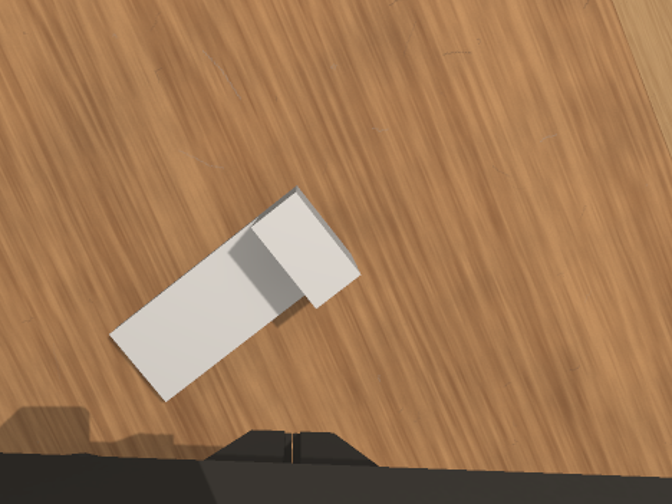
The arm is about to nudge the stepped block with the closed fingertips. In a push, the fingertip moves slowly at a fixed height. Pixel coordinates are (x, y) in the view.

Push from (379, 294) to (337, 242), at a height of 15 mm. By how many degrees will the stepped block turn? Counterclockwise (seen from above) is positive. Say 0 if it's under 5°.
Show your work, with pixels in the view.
In the view, it goes mostly up.
The center of mass is at (258, 275).
The push's line passes right of the center of mass.
Pushing up, right of the center of mass, turns it counterclockwise.
Answer: 24
